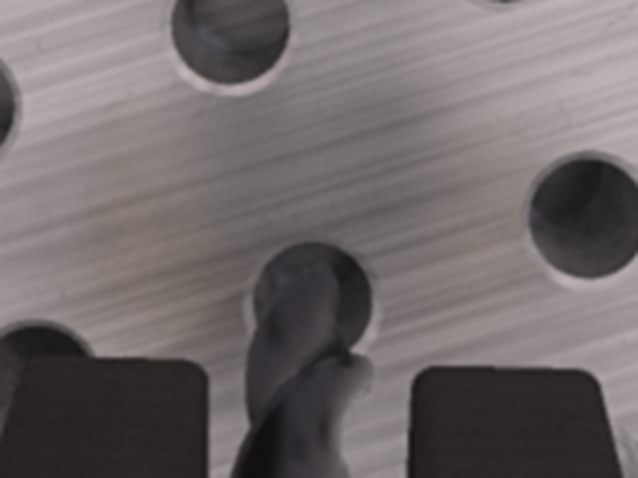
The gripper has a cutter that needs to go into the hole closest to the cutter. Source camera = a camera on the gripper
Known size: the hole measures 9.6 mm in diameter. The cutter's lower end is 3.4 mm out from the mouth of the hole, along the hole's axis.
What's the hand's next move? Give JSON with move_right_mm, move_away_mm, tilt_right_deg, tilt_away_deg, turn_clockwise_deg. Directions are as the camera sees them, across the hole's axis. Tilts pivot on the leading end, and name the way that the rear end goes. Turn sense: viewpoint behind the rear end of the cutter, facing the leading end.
{"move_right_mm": 0.0, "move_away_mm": -0.2, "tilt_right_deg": 0, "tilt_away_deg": 0, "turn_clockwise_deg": 0}
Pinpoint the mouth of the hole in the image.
[312, 305]
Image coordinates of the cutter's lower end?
[312, 320]
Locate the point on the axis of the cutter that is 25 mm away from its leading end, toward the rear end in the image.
[309, 448]
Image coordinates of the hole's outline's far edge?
[311, 366]
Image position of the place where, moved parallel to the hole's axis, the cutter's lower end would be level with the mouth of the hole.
[312, 307]
